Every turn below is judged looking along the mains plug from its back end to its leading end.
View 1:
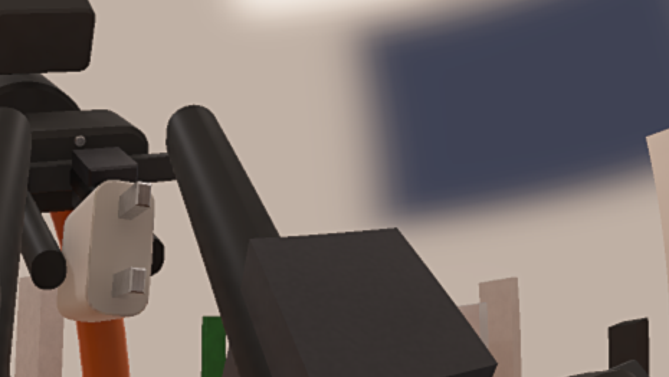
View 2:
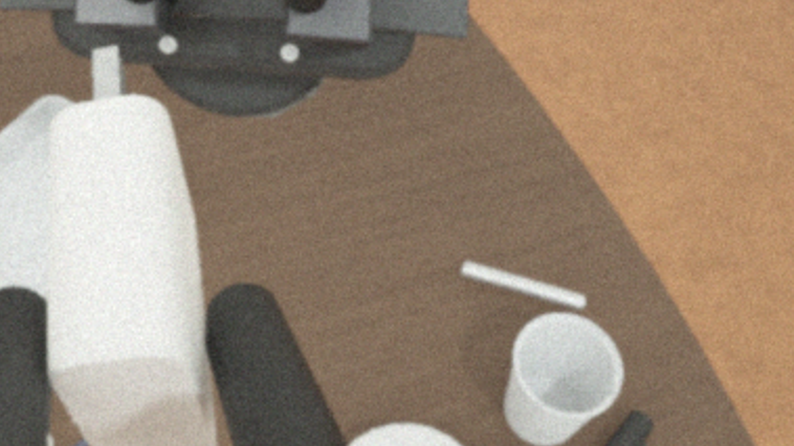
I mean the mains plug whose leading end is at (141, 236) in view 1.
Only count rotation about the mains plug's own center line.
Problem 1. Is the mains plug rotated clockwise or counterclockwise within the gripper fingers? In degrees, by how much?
Counterclockwise, 14°

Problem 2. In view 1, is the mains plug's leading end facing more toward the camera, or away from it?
Toward
